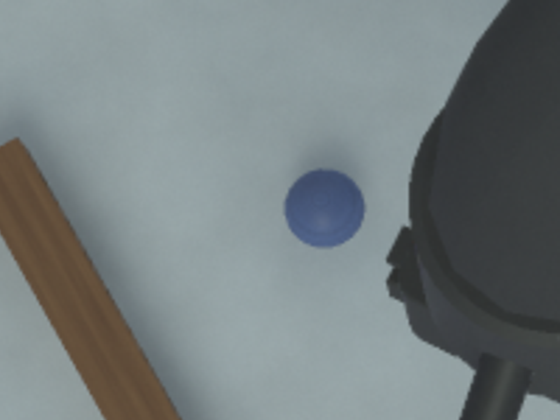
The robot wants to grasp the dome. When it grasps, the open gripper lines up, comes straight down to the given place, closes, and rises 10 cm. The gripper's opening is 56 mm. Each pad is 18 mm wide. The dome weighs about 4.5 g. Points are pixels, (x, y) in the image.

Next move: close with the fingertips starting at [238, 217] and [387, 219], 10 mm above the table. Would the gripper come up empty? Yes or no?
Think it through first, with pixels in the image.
Way in: clear.
The fingers overlap it by 5 mm from their tips.
They meet a corner or a slope.
That's too steep for friction to hold.
Answer: Yes
